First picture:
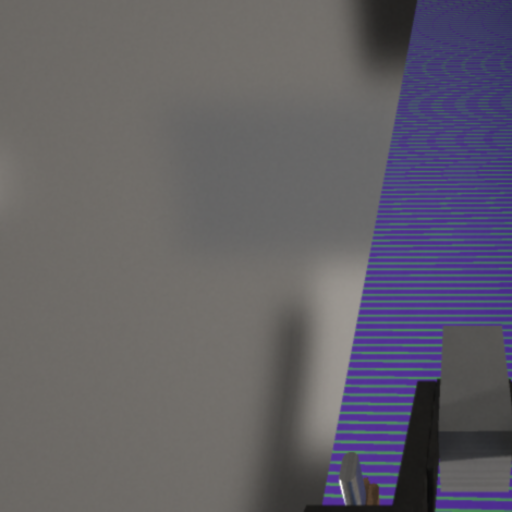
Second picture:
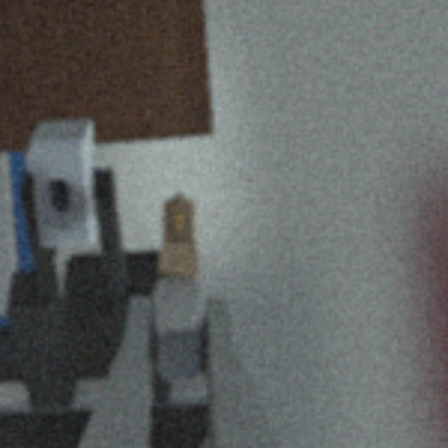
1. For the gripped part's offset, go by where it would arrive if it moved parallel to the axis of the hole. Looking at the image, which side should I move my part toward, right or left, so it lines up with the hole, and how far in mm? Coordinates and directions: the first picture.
Right, 32.6 mm
